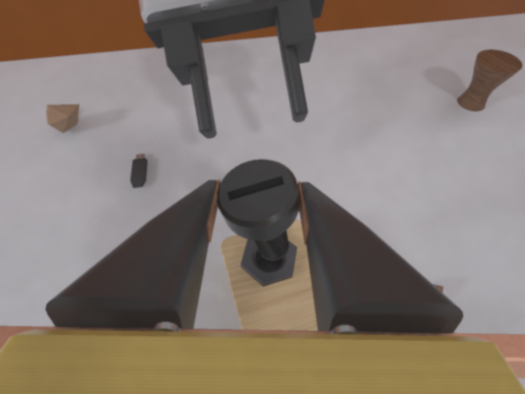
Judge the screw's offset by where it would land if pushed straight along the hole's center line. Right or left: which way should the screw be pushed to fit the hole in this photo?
It should be pushed to the left.
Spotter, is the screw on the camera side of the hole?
Yes
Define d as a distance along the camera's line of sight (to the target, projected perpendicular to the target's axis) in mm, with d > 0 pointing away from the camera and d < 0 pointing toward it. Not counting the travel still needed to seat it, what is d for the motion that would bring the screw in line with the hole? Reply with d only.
8
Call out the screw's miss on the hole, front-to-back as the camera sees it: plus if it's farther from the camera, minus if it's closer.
-8 mm
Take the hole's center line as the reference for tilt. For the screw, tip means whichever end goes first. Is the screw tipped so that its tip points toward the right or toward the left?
Its tip points toward the right.
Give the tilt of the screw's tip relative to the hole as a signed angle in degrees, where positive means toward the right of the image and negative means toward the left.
+8°
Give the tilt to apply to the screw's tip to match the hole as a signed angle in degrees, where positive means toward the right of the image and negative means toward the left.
-8°
